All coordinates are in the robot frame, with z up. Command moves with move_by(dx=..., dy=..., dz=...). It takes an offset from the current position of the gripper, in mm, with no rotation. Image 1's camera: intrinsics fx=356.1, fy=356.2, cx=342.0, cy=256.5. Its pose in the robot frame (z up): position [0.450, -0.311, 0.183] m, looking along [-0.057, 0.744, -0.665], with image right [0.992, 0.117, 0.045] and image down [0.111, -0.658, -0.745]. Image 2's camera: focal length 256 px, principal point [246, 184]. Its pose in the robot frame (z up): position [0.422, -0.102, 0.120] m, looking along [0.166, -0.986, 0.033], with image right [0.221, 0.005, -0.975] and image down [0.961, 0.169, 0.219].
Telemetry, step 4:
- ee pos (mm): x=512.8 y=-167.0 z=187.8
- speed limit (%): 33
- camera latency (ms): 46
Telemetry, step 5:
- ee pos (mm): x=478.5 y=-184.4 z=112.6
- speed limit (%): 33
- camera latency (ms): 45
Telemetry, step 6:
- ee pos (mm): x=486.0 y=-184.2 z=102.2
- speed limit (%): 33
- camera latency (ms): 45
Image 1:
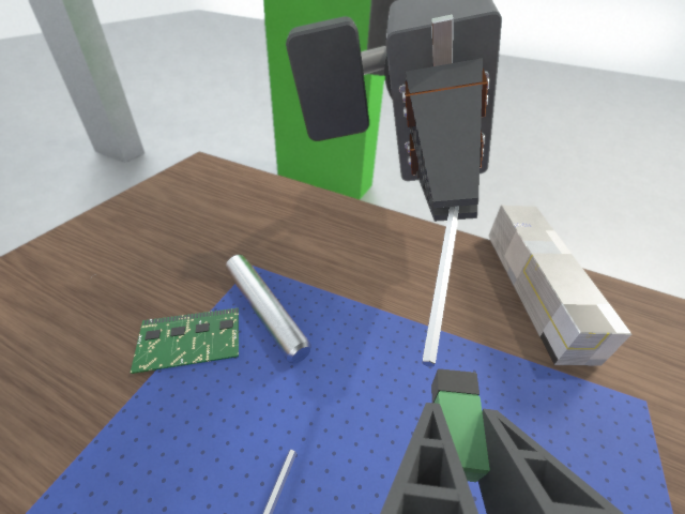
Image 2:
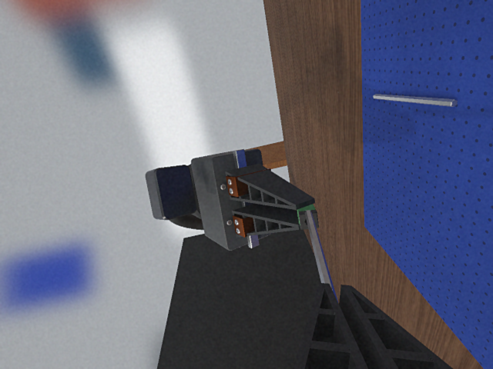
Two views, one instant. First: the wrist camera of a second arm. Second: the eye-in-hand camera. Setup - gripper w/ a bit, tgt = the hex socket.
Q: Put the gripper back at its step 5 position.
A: move_by(dx=-7.5, dy=-0.2, dz=10.4)
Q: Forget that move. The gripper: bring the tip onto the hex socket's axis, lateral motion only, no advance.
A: move_by(dx=6.8, dy=0.0, dz=0.3)
